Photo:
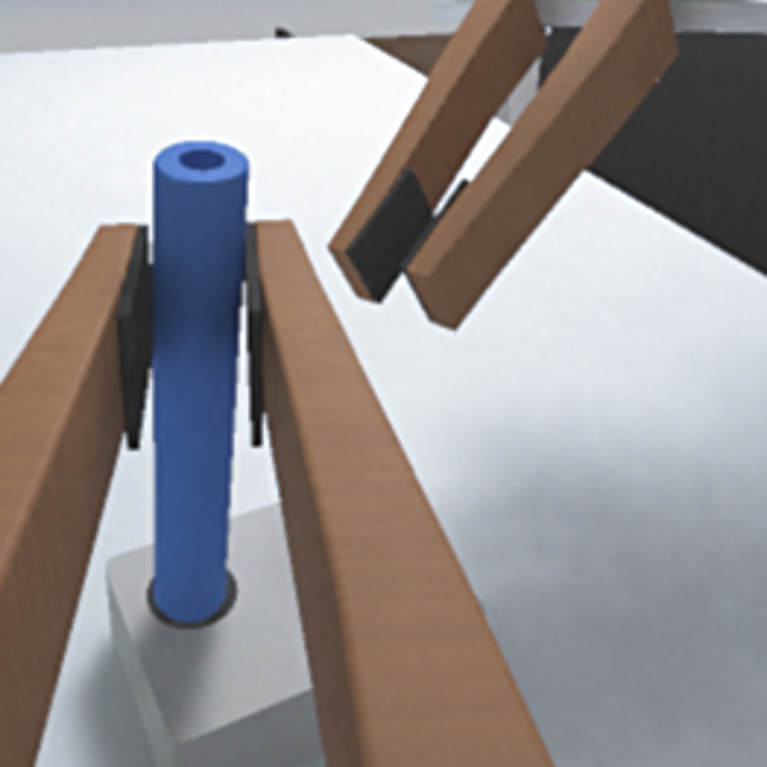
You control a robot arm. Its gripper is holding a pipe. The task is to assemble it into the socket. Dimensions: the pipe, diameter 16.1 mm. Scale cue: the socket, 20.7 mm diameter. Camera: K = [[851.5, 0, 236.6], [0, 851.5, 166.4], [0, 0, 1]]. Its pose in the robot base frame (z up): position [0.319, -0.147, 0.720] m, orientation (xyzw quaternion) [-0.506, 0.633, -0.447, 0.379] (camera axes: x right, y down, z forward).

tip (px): (189, 588)
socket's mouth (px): (192, 591)
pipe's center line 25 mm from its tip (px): (191, 508)
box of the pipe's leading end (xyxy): [153, 556, 225, 621]
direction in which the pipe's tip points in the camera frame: [-0.04, 0.89, 0.46]
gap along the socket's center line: 3.3 mm
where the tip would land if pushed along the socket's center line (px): (190, 600)
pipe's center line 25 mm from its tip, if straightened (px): (184, 494)
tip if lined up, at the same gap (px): (191, 579)
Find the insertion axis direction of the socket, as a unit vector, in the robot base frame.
[0.00, 0.00, -1.00]
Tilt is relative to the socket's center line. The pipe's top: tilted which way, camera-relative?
Toward the camera.
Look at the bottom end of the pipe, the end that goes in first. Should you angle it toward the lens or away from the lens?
toward
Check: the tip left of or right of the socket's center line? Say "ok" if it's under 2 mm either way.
ok
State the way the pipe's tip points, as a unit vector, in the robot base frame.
[0.17, 0.04, -0.99]
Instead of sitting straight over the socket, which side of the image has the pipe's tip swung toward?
Left
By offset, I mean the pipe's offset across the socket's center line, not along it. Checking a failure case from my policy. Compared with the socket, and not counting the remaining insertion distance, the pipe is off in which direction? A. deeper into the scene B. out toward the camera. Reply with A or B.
B
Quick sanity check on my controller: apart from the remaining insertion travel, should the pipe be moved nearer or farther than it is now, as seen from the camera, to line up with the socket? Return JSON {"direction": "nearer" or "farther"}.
{"direction": "farther"}
